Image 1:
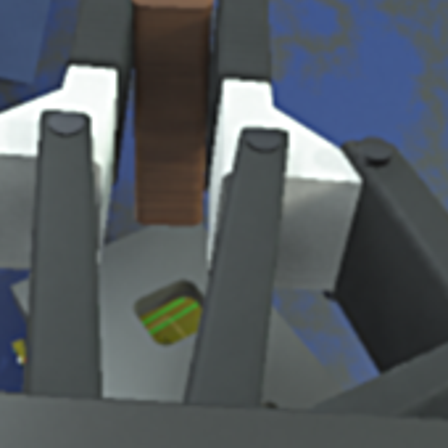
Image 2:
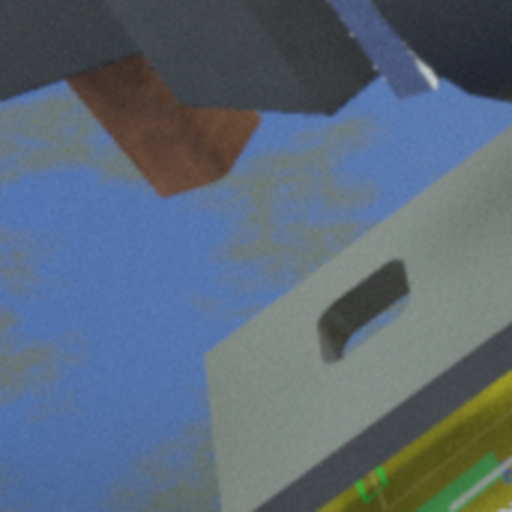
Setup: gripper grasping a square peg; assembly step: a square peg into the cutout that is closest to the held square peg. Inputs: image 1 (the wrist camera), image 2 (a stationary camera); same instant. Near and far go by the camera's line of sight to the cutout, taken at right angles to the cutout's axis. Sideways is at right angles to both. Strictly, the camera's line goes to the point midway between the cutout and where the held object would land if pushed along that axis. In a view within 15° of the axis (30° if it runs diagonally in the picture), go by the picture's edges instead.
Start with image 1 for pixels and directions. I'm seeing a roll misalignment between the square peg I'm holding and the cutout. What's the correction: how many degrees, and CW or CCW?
32° CCW
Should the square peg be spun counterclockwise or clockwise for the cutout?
Counterclockwise
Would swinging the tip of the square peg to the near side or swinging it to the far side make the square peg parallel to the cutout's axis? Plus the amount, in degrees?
Near side, 2 deg
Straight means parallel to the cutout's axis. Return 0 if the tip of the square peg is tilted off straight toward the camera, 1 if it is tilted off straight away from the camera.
1
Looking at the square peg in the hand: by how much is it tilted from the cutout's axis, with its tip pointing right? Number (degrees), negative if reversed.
-4
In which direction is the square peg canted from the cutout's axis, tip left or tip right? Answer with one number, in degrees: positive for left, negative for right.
4
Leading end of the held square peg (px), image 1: (169, 201)
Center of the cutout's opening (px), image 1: (175, 311)
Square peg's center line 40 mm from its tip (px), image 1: (173, 29)
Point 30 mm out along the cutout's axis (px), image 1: (166, 206)
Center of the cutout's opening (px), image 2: (363, 311)
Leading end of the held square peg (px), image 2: (210, 157)
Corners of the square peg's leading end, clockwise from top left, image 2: (195, 136), (266, 112), (226, 178), (154, 202)
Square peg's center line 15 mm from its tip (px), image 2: (139, 69)
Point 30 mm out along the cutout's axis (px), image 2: (215, 155)
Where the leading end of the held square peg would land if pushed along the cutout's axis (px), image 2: (356, 310)
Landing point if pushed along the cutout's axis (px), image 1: (178, 305)
